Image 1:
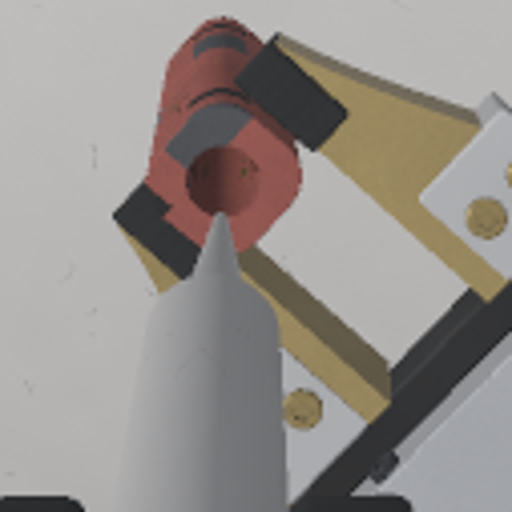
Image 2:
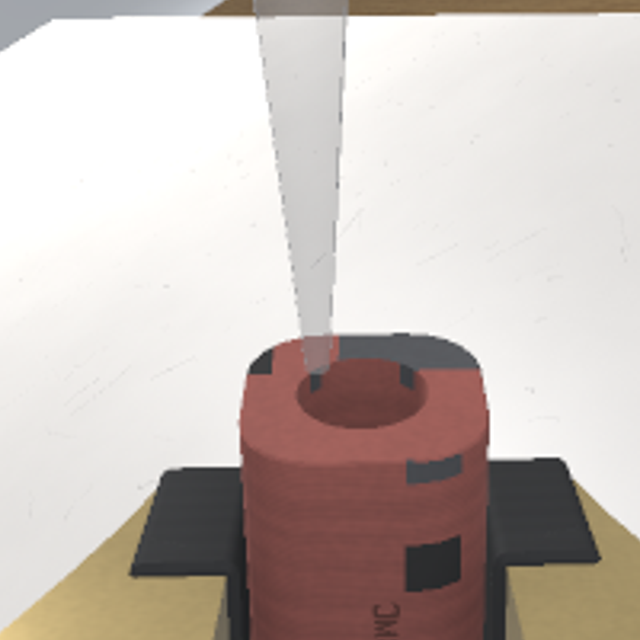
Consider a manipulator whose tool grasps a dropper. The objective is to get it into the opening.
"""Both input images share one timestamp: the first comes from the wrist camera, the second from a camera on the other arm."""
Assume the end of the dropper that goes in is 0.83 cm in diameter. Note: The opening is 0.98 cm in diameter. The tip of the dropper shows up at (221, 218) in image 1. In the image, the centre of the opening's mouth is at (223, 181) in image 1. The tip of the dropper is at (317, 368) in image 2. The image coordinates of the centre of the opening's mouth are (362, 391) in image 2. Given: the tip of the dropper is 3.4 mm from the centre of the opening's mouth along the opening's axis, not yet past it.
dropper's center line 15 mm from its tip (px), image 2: (308, 170)
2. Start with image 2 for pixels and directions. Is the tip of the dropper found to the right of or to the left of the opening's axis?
left
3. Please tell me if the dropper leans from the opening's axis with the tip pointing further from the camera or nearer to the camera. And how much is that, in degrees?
nearer, 1 degree
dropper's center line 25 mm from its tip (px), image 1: (216, 281)
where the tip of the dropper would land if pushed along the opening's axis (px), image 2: (318, 410)
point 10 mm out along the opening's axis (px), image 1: (223, 202)
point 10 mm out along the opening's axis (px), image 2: (360, 269)
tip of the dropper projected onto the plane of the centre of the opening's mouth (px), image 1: (221, 210)
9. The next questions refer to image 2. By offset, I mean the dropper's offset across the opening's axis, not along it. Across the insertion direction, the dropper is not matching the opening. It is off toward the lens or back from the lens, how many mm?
Toward the lens, 2 mm.
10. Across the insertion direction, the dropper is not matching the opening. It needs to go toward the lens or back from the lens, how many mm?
Back from the lens, 2 mm.
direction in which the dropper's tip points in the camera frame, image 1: [-0.01, -0.24, 0.97]
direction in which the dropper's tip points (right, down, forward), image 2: [0.01, 0.94, 0.34]
